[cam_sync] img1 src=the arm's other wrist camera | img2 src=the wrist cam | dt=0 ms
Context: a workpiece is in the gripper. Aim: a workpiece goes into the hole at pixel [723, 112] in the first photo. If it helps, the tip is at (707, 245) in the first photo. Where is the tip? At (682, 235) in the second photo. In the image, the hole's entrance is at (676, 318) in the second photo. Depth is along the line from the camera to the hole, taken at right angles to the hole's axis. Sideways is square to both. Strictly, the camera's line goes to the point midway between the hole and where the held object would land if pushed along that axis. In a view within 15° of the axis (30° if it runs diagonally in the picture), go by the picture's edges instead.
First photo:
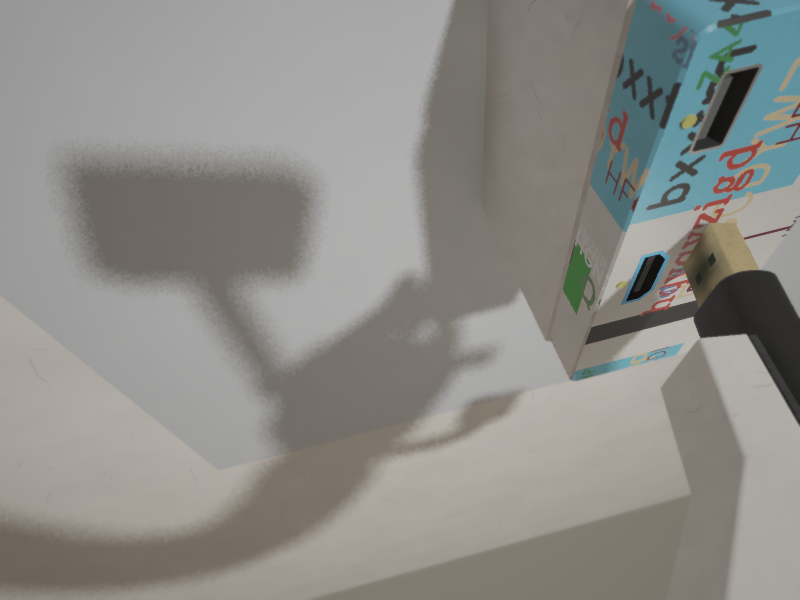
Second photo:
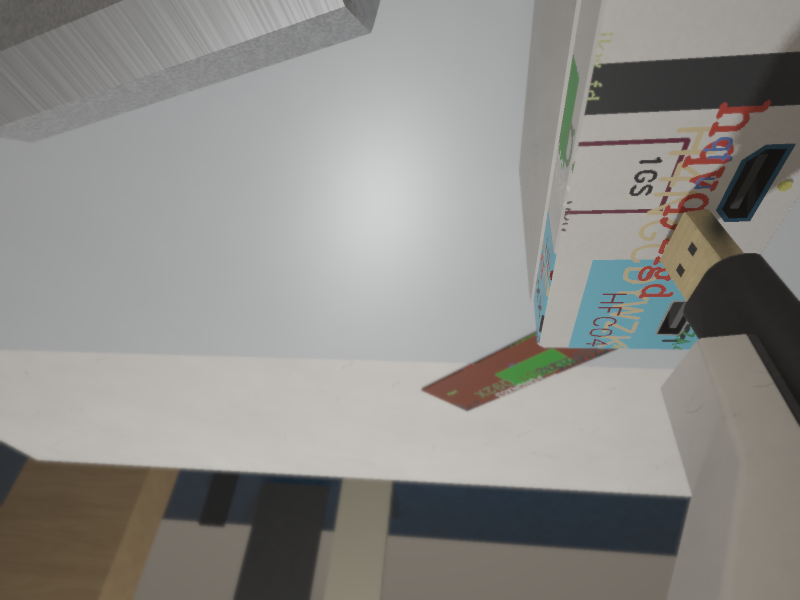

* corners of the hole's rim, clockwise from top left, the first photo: (725, 74), (760, 66), (721, 144), (691, 152)
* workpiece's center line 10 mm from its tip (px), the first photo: (727, 288)
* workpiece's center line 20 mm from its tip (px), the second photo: (747, 324)
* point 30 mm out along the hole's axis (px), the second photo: (715, 449)
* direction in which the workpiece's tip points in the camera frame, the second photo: [-0.15, -0.77, 0.62]
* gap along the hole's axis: 2.1 mm
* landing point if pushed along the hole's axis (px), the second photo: (679, 227)
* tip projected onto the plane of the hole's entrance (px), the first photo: (700, 237)
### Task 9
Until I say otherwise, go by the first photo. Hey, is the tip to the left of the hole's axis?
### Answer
yes
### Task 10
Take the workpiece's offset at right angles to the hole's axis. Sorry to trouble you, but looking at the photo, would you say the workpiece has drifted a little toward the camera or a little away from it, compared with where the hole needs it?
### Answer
away
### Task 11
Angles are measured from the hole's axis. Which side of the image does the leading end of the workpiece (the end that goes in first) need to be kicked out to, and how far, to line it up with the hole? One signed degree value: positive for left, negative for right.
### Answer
10°
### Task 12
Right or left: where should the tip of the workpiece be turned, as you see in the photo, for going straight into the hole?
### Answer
left
